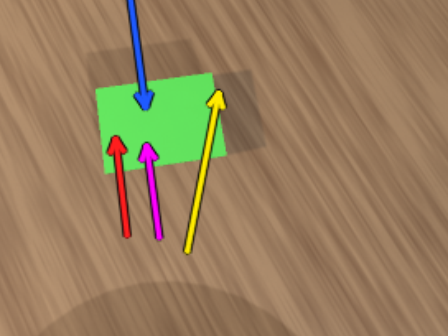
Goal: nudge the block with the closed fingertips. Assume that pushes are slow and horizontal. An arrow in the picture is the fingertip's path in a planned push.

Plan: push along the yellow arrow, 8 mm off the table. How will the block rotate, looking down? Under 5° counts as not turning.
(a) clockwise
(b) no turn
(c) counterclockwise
c

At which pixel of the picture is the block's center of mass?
[159, 123]

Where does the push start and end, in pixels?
From [187, 251] to [218, 93]
